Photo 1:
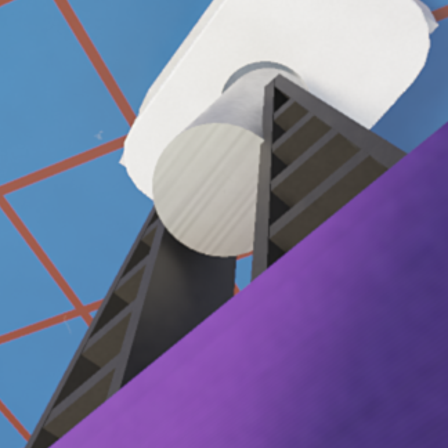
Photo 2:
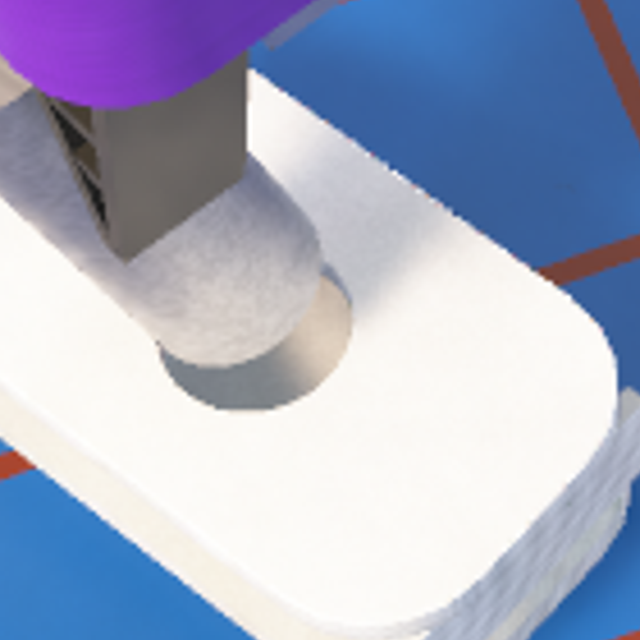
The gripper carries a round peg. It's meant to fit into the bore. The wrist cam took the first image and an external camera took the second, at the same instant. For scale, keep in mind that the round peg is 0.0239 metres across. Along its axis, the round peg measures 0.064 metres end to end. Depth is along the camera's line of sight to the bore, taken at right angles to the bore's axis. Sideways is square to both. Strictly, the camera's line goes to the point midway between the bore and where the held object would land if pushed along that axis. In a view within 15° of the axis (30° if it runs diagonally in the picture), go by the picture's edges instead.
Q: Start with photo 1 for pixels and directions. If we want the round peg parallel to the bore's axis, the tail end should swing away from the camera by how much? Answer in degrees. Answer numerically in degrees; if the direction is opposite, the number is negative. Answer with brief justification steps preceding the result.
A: Leading end at (269, 114)
50 mm back along its center line: (234, 167)
If it were straight, that would be at (261, 225)
The difference has a component of 50.2 px closer to the camera
At about 4.37 px/mm, that's 50.2 / 4.37 = 11.5 mm
Its tail end leans asin(11.5 / 50) = 13° that way, so its leading end points farther from the camera
Final answer: 13
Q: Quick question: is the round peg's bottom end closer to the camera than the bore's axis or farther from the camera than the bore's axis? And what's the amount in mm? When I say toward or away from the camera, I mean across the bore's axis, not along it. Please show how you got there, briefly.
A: Photo 1: leading end at (269, 114), bore at (265, 103)
Photo 2: leading end at (230, 276), bore at (254, 325)
Let g be the gap along the axis, d the offset away from photo 1's camera, and s the offset to the right in photo 1
s ≈ 1.2 mm
In photo 1 it looks 2.7 mm out along the axis: 0.42 g + 0.91 d - 0.01 s = 2.7
In photo 2 it looks 6.6 mm out along the axis: 0.52 g - 0.39 d + 0.75 s = 6.6
Solving: g = 9.8 mm, d = -1.5 mm
Final answer: closer, 1.5 mm
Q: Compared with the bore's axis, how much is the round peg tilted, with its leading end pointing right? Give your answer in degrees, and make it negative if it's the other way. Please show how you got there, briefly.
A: Leading end at (269, 114)
50 mm back along its center line: (234, 167)
If it were straight, that would be at (261, 225)
The difference has a component of 30.3 px left
At about 5.18 px/mm, that's 30.3 / 5.18 = 5.8 mm
Its tail end leans asin(5.8 / 50) = 7° that way, so its leading end points right
Final answer: 7
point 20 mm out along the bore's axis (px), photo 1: (262, 137)
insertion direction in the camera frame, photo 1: [0.00, -0.46, 0.89]
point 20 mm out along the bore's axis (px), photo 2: (226, 241)
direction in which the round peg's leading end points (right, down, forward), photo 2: [0.26, 0.37, 0.89]
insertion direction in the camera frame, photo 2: [0.01, 0.46, 0.89]
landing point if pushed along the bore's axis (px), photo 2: (244, 316)
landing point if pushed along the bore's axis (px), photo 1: (270, 98)
